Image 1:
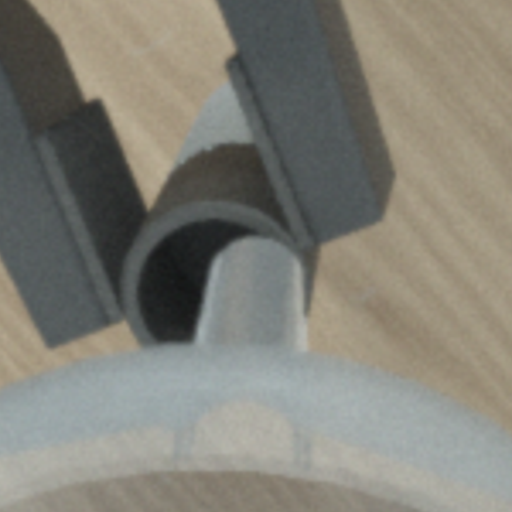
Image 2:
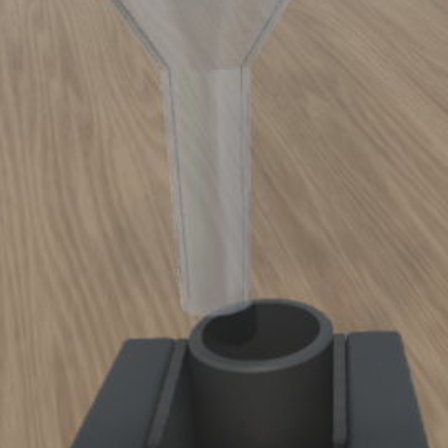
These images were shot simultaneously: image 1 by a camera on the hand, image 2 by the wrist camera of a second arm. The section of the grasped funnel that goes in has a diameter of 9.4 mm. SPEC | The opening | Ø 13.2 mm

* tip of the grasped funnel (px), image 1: (256, 279)
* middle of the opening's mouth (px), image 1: (215, 294)
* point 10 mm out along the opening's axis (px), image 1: (201, 337)
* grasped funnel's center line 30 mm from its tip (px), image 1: (240, 486)
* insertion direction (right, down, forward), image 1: [0.02, -0.17, 0.99]
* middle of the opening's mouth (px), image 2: (261, 330)
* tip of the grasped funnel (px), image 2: (216, 304)
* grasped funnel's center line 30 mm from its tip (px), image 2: (203, 28)
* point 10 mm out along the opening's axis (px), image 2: (255, 246)
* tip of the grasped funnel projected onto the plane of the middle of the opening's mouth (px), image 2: (219, 336)
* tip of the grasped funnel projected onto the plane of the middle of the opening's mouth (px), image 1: (260, 264)

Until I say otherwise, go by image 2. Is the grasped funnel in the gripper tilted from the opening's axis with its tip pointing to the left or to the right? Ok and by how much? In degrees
left, 1°

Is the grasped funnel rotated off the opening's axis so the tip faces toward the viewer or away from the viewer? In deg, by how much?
toward, 8°

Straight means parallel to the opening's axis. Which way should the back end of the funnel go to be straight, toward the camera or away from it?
Toward the camera, by 8°.

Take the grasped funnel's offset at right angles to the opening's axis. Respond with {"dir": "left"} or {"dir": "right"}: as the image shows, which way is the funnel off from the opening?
{"dir": "left"}

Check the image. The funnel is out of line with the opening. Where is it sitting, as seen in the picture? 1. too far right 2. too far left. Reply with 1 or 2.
2
